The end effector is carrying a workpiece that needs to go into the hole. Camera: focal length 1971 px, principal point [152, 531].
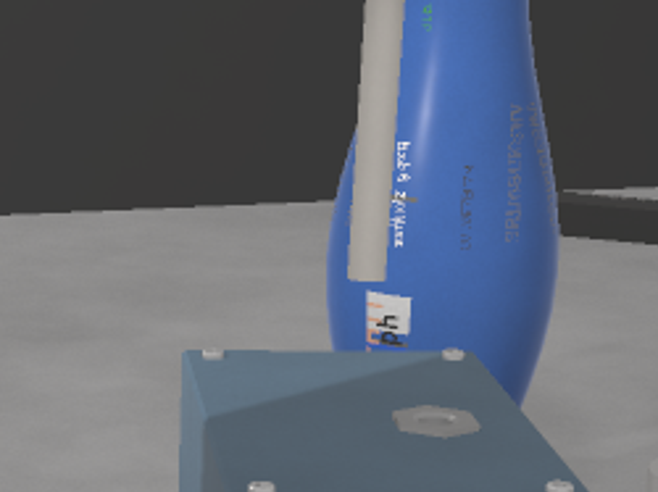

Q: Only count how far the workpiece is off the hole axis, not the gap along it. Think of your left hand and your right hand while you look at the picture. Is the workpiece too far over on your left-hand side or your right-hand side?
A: It's too far over on the left-hand side.
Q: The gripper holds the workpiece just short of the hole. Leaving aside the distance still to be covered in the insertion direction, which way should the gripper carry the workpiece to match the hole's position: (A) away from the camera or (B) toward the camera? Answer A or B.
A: A
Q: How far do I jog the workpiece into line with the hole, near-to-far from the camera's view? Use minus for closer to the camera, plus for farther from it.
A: +5.3 mm
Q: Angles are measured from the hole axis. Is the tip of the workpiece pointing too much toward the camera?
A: Yes
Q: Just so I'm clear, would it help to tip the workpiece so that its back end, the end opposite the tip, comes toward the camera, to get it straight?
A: Yes
